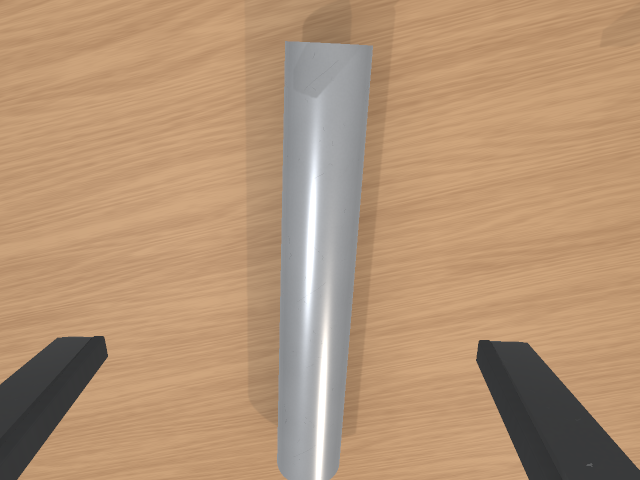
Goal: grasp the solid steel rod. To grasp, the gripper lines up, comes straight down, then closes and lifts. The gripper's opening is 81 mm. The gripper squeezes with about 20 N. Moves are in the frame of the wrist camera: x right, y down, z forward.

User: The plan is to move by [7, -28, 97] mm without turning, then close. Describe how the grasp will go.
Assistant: It slips out of the fingers as they lift.
